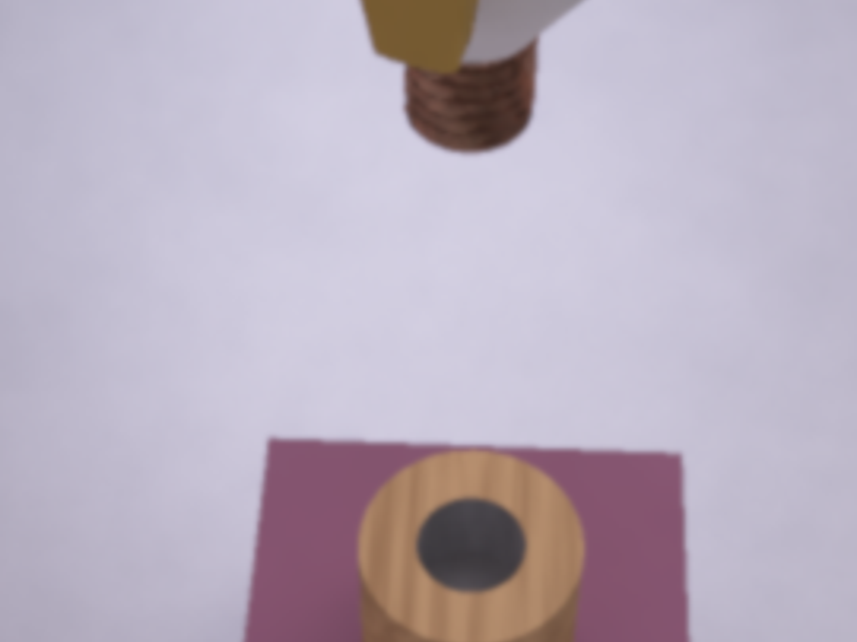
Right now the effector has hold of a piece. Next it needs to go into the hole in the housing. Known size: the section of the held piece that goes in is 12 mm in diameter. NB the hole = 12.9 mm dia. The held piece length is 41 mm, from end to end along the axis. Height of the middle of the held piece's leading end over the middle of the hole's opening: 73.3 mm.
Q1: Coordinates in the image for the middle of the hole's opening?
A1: (471, 544)

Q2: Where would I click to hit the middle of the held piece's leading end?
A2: (469, 109)

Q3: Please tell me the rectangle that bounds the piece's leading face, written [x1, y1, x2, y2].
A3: [405, 63, 532, 156]

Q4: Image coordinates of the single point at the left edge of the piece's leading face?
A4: (405, 106)

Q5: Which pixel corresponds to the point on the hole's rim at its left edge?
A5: (416, 543)

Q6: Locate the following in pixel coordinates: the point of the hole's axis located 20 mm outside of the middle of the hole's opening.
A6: (475, 446)

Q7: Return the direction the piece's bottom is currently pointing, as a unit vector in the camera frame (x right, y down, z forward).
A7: [-0.04, 0.67, 0.74]

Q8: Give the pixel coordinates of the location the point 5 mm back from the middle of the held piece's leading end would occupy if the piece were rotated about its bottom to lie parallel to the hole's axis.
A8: (470, 70)

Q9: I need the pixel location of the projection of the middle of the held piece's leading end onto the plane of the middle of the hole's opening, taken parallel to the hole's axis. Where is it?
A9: (457, 544)

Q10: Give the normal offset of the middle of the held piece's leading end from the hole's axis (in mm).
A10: 1.6 mm
